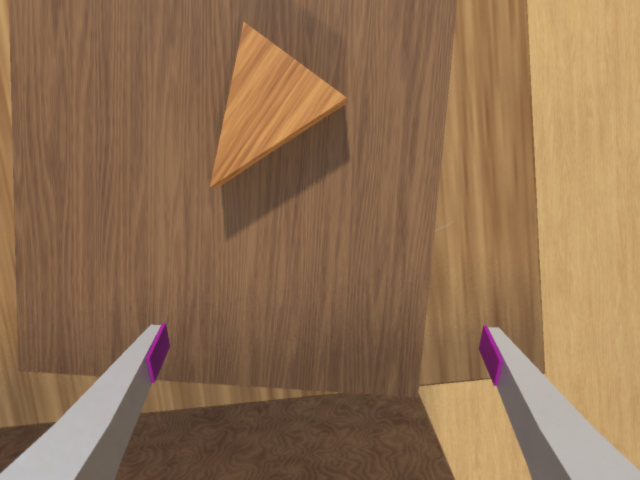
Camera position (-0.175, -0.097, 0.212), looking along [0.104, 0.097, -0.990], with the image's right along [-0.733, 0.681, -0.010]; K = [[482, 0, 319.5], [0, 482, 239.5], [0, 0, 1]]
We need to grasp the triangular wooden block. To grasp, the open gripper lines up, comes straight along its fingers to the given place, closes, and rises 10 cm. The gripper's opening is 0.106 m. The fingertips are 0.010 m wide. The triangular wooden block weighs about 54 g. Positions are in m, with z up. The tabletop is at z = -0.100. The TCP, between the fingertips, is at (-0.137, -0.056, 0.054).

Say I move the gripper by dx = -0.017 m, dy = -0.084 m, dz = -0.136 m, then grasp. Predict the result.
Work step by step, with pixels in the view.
Open fingertips: (161, 140) and (338, 141)
Their height above the table: 0.018 m
Way in: clear.
The fingers overlap it by 0.014 m from their tips.
Width at the pads: 0.043 m
Once gripped, the pads press on it about 20° from head-on.
Weight: about 54 g
Center of mass: (269, 106)
The pads can hold that.
Answer: It's held firmly, and lifts cleanly.

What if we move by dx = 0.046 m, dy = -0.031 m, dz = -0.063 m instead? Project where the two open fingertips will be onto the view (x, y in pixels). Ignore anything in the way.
(97, 307) and (321, 308)

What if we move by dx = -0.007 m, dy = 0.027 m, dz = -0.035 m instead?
(253, 340) and (508, 342)
